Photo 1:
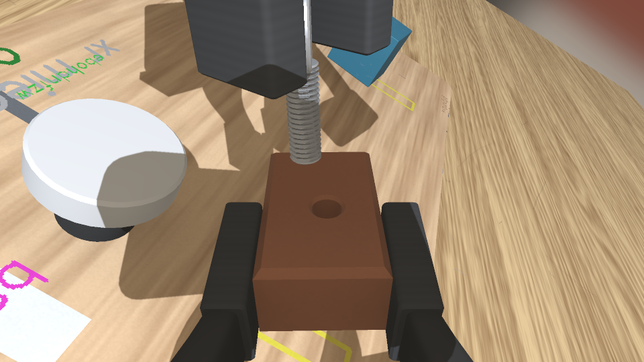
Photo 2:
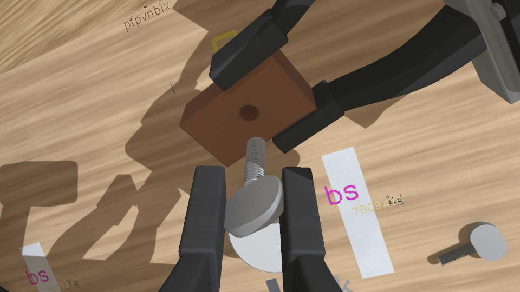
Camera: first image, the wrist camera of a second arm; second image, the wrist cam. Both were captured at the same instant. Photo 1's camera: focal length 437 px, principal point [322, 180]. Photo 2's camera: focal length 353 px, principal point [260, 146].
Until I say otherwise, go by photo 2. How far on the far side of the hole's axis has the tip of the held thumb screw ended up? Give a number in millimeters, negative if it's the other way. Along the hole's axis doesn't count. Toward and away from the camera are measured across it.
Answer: 3
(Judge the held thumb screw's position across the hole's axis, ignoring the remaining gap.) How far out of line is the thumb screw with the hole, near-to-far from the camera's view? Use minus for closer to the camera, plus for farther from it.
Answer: +3 mm
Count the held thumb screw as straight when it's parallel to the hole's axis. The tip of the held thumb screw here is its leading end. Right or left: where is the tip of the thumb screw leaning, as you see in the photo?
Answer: right
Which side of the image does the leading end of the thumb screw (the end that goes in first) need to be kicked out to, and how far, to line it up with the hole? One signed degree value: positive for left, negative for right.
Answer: 1.5°
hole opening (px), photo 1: [326, 206]
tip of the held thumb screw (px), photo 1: [305, 157]
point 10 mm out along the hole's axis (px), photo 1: [327, 165]
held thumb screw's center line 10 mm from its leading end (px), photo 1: [303, 107]
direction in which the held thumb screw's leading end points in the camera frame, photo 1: [0.02, 0.84, 0.54]
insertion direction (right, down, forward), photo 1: [0.00, 0.81, 0.59]
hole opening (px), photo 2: [249, 114]
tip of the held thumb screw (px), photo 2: [256, 143]
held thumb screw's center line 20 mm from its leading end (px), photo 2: [254, 192]
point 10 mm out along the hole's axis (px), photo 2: [248, 131]
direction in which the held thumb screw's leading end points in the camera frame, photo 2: [0.03, -0.65, 0.76]
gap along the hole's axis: 12 mm
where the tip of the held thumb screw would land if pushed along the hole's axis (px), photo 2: [256, 122]
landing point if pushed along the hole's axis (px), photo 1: [307, 206]
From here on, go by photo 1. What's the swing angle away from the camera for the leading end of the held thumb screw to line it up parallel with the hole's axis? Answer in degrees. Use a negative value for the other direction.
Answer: 3.1
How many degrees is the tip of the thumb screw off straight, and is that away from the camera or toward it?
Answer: 3.1°, toward the camera
